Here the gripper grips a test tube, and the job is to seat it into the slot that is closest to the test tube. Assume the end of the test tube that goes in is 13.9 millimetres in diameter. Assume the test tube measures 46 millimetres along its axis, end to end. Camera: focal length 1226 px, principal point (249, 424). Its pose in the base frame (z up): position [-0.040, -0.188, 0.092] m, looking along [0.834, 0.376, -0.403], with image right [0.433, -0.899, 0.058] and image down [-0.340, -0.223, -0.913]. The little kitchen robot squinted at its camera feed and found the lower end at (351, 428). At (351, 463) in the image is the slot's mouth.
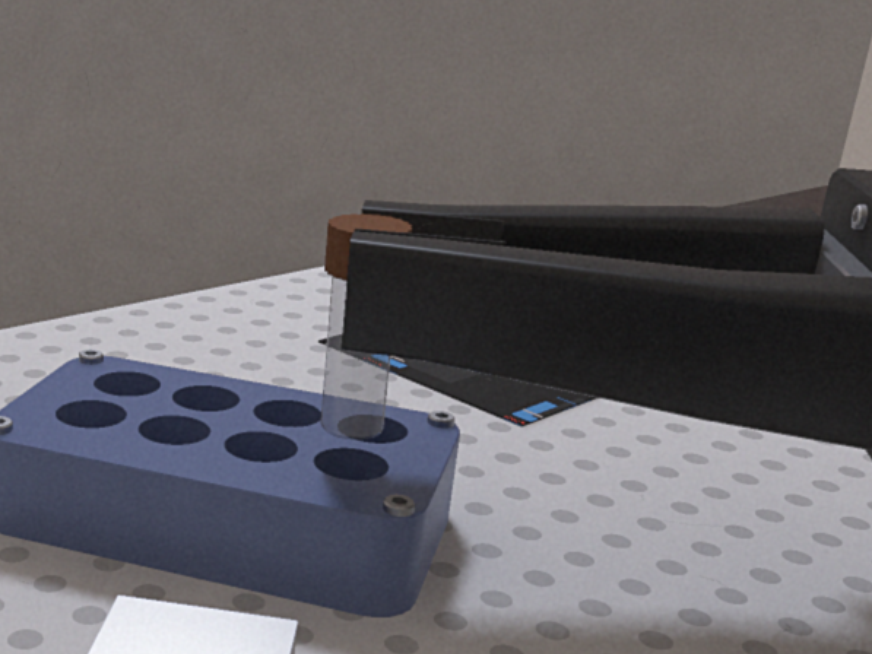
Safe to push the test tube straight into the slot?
Yes. It's lined up and straight, so guide it straight in.
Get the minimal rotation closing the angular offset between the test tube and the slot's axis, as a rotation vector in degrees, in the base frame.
[1, 0, 0]
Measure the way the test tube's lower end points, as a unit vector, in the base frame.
[0.00, -0.01, -1.00]
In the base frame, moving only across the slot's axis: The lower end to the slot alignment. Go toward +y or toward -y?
-y
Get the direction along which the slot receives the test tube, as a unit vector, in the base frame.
[0.00, 0.00, -1.00]
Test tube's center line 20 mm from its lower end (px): (359, 343)
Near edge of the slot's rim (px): (349, 480)
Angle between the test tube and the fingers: 90.0°
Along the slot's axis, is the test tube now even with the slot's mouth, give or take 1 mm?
No
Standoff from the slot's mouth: 8 mm
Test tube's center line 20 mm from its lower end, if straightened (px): (360, 343)
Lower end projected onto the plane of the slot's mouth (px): (348, 462)
